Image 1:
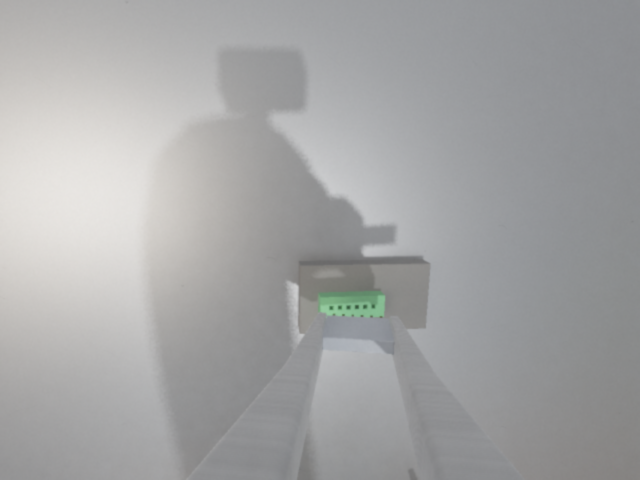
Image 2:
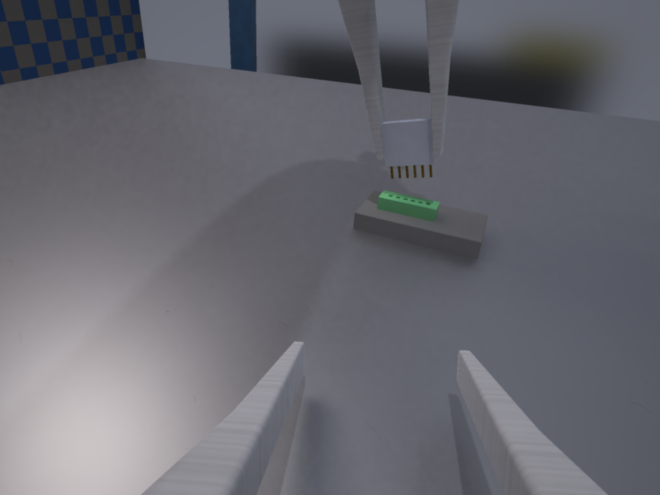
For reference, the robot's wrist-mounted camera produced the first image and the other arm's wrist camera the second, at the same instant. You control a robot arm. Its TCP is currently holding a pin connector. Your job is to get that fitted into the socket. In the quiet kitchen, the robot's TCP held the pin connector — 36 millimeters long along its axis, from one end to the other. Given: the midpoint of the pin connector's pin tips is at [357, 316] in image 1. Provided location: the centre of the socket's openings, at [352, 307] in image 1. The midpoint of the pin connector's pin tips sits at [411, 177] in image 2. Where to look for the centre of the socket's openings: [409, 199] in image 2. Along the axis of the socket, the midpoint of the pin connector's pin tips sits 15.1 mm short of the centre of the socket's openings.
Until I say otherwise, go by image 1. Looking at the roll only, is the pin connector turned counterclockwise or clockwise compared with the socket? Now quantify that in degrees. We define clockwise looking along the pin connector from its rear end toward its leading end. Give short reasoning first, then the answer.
Across its leading end, its midline runs from [332, 314] to [382, 317]
Matched to the socket, that would run from [332, 314] to [382, 317]
So it's rolled about 0°
Answer: 0°

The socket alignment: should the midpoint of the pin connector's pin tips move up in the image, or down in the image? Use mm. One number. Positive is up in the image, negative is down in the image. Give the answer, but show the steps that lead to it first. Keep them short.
Leading end at [357, 316], socket at [352, 307]
Gap along the axis ≈ 15.1 mm
Pushed straight in, it lands at [351, 306]
Its miss has a component of 1.3 px up in the image
Scale that way ≈ 1.61 px/mm
Offset = 1.3 / 1.61 = 0.8 mm
Answer: -0.8

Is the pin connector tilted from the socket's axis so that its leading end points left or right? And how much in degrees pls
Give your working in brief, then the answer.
Leading end at [357, 316]
30 mm back along its center line: [357, 339]
If it were straight, that would be at [373, 341]
The difference has a component of 15.2 px left
At about 2.12 px/mm, that's 15.2 / 2.12 = 7.2 mm
Its rear end leans asin(7.2 / 30) = 14° that way, so its leading end points right
Answer: Right, 14°

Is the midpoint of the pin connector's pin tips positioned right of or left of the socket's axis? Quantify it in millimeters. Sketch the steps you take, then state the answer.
Leading end at [357, 316], socket at [352, 307]
Gap along the axis ≈ 15.1 mm
Pushed straight in, it lands at [351, 306]
Its miss has a component of 1.8 px left
Scale that way ≈ 1.66 px/mm
Offset = 1.8 / 1.66 = 1.1 mm
Answer: Left, 1.1 mm

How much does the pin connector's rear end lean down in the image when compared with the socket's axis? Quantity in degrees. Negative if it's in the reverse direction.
-2

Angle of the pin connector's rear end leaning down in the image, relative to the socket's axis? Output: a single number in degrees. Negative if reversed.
-2

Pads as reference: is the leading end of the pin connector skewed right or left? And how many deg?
0°
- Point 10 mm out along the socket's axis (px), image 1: [356, 313]
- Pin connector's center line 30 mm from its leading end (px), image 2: [408, 131]
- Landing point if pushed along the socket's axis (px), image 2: [407, 198]
